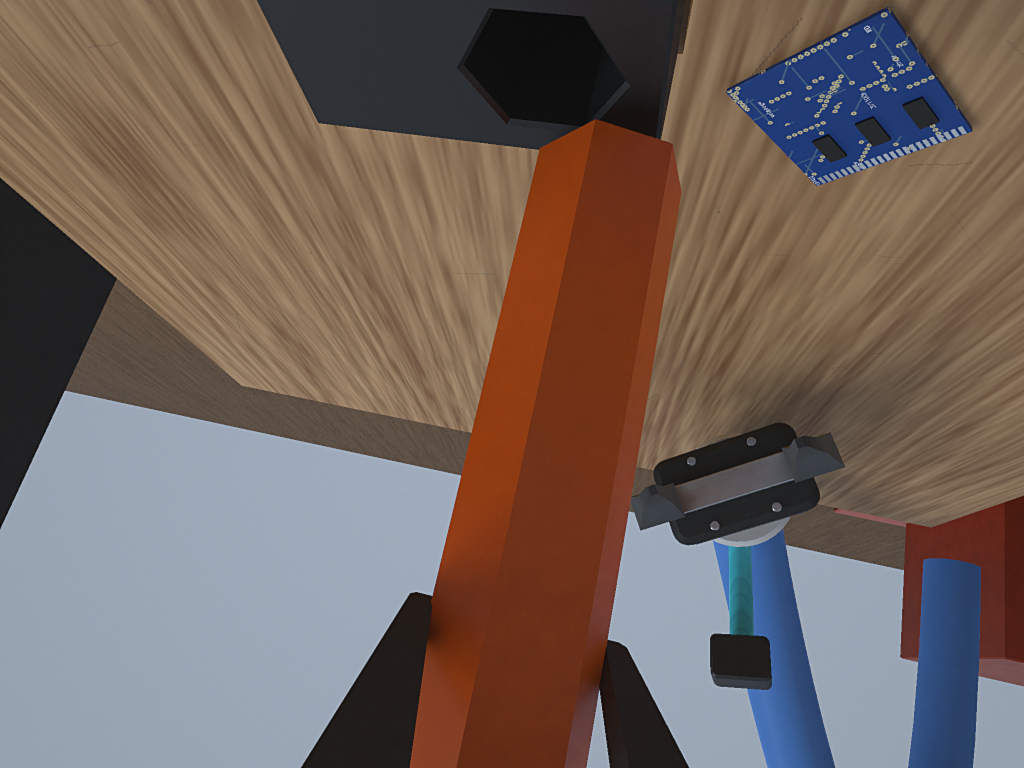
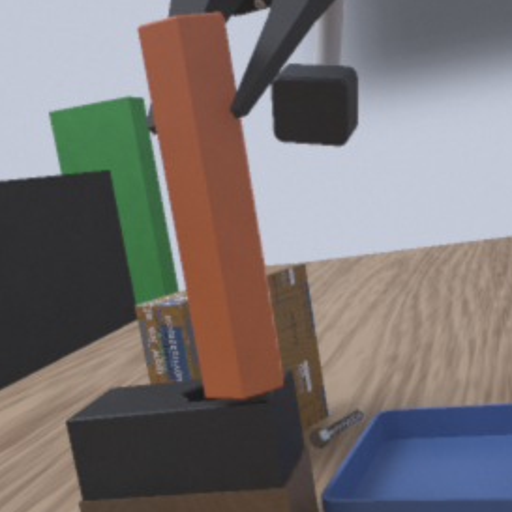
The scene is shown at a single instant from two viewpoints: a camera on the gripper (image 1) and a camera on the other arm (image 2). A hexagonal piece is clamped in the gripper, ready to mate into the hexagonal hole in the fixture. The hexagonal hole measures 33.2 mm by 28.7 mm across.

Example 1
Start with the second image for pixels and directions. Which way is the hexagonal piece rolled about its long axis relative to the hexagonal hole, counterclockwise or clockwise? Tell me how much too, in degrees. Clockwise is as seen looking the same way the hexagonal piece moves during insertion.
Clockwise, 18 degrees

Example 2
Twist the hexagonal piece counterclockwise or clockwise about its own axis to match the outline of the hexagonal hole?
Counterclockwise

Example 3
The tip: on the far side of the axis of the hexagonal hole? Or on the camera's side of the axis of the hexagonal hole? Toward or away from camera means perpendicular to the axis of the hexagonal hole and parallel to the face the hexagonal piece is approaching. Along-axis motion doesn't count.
Camera's side

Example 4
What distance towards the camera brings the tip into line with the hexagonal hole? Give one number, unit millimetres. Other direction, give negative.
-22.8

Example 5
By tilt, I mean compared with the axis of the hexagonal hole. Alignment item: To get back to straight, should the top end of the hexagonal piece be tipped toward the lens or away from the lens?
The top end should be tipped 2° away from the lens.

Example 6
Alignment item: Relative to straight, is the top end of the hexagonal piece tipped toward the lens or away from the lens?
The top end is tipped 2° toward the lens.

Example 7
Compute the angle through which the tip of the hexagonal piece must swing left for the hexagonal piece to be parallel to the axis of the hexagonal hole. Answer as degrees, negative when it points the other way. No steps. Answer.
0

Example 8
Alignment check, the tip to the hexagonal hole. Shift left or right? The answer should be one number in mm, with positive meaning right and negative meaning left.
-8.9

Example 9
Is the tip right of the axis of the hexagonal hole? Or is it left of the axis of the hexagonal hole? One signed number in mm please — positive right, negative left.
+8.9
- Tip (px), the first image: (612, 167)
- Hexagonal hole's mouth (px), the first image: (541, 76)
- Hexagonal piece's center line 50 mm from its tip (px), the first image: (569, 380)
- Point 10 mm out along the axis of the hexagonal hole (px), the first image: (531, 116)
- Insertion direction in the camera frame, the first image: [0.22, -0.92, 0.33]
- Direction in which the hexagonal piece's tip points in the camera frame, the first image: [0.21, -0.93, 0.30]
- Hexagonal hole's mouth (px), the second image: (222, 388)
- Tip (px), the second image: (245, 386)
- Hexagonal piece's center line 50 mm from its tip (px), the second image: (222, 254)
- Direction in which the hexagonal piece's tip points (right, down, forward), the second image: [0.16, 0.96, 0.21]
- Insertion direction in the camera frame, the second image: [0.16, 0.97, 0.18]
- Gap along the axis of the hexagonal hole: 5.1 mm
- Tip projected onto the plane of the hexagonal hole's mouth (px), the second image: (247, 399)
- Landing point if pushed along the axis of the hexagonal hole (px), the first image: (616, 148)

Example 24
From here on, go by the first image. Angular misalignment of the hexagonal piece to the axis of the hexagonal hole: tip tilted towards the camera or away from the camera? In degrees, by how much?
Towards, 2 degrees
